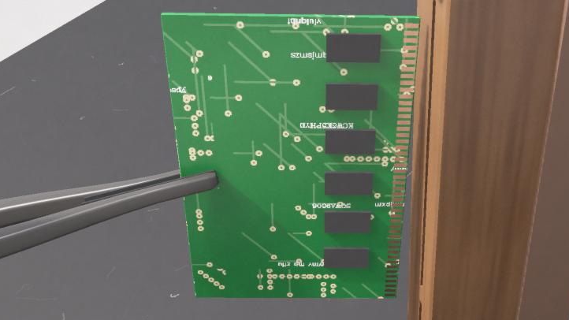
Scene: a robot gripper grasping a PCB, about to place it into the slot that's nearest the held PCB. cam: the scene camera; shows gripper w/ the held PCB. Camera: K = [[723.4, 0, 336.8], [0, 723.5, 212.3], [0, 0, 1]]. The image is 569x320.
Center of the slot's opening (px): x=427, y=163
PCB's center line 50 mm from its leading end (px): x=236, y=173
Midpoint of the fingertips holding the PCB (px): x=217, y=173
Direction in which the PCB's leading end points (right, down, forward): [1.00, 0.01, 0.02]
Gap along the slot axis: 0.5 cm
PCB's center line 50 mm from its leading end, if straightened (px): x=237, y=197
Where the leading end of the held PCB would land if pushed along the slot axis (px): x=422, y=172
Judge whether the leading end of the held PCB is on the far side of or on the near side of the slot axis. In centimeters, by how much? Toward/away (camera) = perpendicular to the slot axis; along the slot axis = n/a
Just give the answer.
Far side, 0.6 cm
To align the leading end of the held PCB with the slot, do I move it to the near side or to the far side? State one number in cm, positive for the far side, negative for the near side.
-0.6
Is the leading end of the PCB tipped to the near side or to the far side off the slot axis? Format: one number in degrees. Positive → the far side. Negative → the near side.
-6
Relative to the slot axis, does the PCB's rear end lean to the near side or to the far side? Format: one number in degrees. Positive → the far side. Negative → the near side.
6
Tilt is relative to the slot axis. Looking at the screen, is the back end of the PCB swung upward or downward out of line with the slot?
upward
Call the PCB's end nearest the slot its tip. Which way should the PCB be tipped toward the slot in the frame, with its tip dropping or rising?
rising
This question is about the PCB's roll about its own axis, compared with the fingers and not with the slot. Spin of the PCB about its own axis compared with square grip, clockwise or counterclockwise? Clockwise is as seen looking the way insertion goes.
Clockwise
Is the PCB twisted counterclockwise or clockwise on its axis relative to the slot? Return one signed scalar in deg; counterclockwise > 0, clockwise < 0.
1
